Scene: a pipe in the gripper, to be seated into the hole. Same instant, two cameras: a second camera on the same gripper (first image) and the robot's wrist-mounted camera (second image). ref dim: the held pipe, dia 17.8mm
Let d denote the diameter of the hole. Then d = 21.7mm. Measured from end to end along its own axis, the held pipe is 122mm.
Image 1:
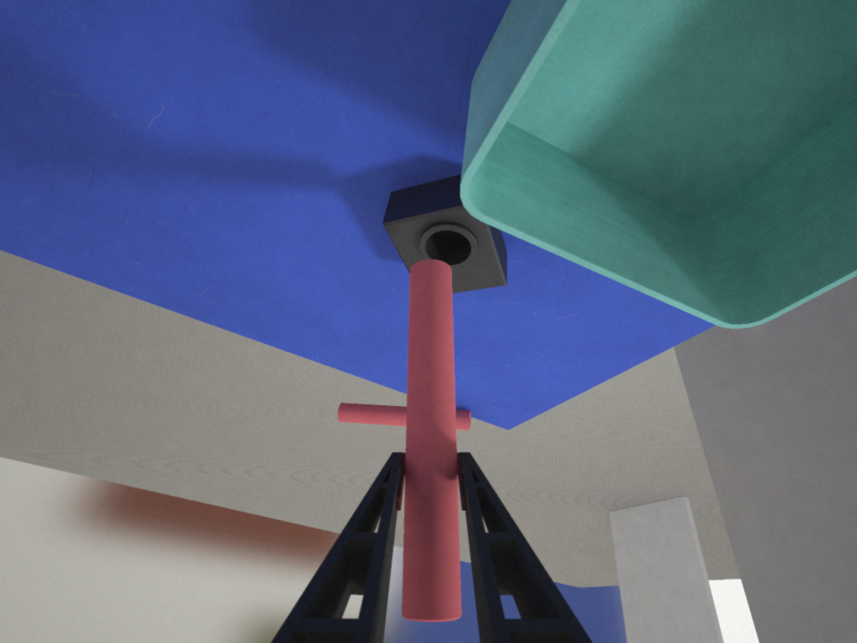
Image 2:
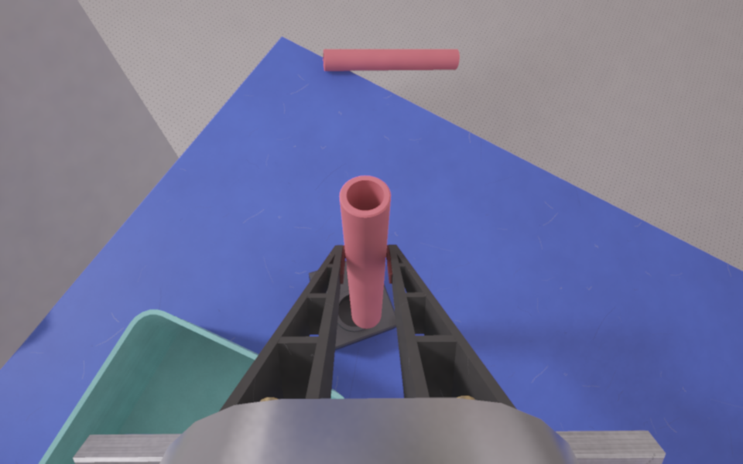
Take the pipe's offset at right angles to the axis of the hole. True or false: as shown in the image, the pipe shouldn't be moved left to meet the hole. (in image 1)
True

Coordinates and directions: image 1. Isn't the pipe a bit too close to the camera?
Yes

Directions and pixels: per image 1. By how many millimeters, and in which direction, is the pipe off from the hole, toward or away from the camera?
5.2 mm toward the camera

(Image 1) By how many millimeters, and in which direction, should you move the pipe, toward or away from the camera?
5.2 mm away from the camera

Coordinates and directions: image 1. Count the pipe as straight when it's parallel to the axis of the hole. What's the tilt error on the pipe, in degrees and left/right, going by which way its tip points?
7° left

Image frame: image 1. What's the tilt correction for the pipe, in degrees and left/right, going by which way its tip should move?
7° right

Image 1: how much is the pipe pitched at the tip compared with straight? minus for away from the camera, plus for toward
+10°

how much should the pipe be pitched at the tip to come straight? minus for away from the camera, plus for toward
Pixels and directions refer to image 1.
-10°
